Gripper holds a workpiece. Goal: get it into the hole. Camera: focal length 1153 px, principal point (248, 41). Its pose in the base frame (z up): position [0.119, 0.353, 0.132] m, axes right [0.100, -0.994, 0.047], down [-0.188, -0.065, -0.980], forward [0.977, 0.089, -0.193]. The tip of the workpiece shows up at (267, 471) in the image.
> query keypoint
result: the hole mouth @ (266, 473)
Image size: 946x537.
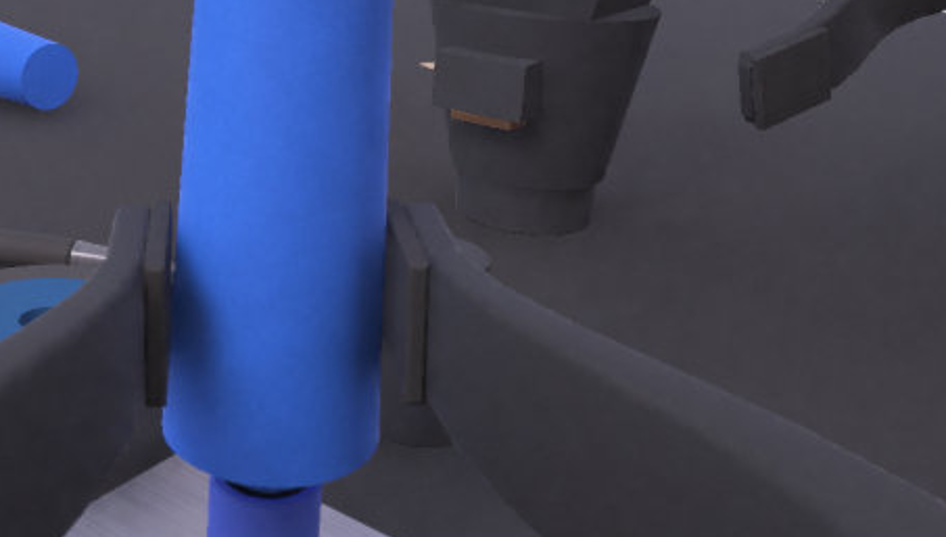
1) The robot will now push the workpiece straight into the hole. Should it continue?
Yes. It's lined up and straight, so slide it straight in.
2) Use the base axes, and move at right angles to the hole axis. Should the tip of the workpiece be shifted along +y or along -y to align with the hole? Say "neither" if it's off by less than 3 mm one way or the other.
neither
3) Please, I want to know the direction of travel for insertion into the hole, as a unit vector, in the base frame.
[0.00, 0.00, -1.00]
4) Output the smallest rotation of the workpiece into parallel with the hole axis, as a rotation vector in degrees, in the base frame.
[0, 0, 0]
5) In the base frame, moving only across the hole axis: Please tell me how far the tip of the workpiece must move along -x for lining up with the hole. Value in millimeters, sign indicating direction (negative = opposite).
0.1
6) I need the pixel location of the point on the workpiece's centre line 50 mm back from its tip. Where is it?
(288, 89)
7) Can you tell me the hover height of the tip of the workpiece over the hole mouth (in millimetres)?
0.2 mm
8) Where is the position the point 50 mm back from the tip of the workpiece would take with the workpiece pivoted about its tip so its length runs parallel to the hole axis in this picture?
(288, 89)
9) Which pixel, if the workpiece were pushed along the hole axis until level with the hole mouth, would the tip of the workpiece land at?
(267, 472)
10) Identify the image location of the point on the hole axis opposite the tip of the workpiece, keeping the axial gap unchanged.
(266, 472)
